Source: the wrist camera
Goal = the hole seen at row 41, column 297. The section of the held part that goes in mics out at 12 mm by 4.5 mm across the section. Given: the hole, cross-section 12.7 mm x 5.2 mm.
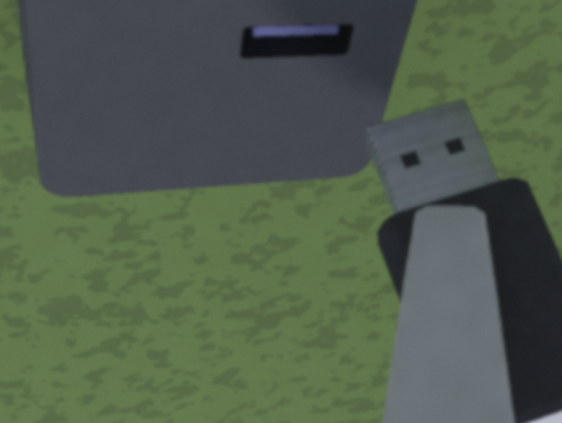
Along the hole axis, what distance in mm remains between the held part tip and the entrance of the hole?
10 mm

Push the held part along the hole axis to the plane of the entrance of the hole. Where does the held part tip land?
(394, 57)

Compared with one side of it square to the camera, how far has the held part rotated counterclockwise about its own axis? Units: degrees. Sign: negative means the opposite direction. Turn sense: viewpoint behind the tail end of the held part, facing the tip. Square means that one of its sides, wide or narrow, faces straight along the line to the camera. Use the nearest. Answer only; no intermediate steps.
-12

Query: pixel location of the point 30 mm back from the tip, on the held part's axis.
(510, 352)

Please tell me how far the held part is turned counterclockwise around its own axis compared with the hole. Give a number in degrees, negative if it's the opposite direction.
14

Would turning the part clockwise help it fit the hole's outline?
Yes.

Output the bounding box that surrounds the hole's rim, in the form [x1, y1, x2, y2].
[239, 23, 354, 59]

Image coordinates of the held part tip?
(415, 121)

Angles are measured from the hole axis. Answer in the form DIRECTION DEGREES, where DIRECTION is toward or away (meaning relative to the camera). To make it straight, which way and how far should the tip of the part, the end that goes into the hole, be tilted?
away 7

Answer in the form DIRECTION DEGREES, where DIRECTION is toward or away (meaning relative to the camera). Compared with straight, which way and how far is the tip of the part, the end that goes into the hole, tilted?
toward 7

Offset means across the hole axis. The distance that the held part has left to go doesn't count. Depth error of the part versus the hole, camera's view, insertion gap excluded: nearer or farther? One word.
farther

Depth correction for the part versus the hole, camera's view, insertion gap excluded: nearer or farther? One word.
nearer

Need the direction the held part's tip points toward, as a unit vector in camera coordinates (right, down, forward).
[-0.35, -0.88, 0.32]

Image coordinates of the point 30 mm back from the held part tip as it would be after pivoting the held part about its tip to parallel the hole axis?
(487, 347)

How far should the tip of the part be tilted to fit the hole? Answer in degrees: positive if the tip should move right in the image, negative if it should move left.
+4°

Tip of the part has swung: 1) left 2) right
1

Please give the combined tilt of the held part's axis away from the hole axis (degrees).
8 degrees
